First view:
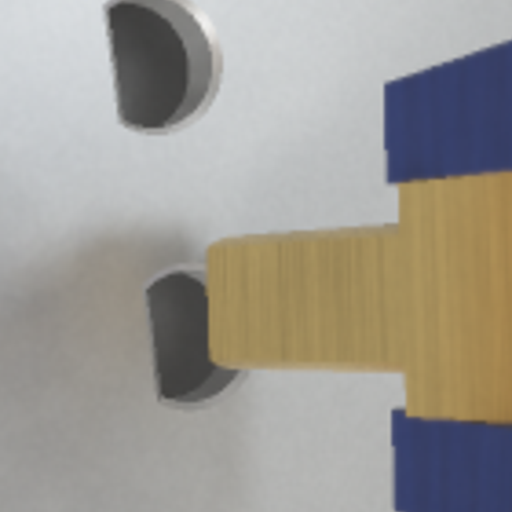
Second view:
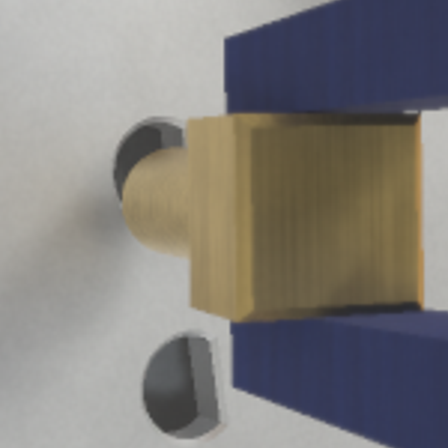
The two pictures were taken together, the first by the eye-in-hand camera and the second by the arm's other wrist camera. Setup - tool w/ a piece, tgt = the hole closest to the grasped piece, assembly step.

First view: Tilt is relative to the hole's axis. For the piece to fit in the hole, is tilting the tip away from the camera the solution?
Yes
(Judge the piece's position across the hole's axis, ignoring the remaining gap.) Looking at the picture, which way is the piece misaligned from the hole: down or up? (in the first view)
Up
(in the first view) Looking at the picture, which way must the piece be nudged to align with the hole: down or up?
Down
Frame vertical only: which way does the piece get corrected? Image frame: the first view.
Toward the bottom
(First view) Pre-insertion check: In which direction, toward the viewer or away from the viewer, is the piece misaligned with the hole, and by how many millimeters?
Away from the viewer, 2 mm
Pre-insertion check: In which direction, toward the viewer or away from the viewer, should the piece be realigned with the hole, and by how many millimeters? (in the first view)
Toward the viewer, 2 mm
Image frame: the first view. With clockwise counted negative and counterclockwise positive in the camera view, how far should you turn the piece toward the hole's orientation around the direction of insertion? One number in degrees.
+6.9°
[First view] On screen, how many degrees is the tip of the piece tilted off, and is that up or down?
2.0°, down
